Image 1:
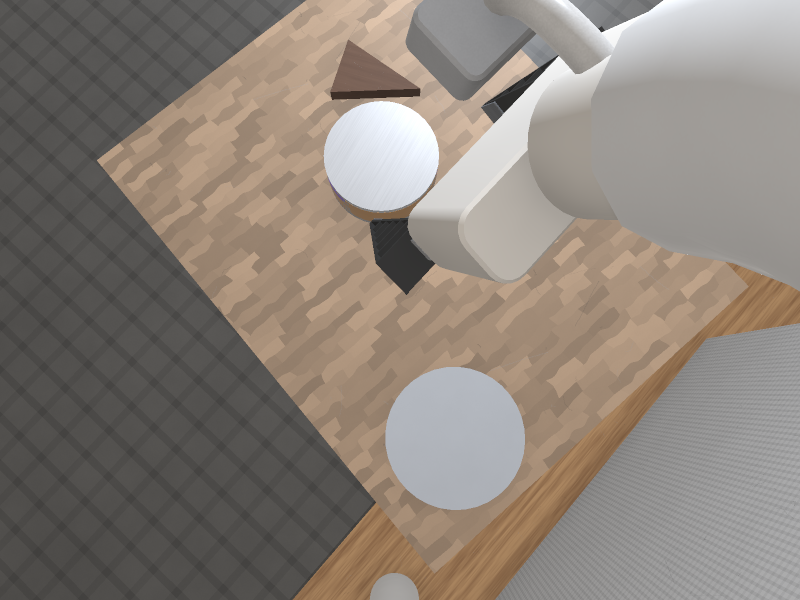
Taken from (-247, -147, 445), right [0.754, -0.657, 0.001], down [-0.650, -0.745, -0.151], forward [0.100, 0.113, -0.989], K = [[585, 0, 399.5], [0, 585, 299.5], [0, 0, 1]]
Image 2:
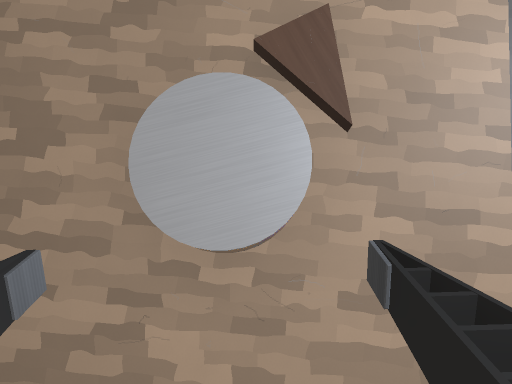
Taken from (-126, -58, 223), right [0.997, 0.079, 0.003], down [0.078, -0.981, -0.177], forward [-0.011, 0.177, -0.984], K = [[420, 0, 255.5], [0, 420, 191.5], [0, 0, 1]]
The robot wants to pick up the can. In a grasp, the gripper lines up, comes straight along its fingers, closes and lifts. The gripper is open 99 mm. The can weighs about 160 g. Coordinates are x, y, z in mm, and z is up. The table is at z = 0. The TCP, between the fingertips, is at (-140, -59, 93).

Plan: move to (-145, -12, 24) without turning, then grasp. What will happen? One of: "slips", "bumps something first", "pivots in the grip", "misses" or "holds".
holds

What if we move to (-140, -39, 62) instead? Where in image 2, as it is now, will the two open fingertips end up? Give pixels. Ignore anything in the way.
(91, 216) and (348, 209)
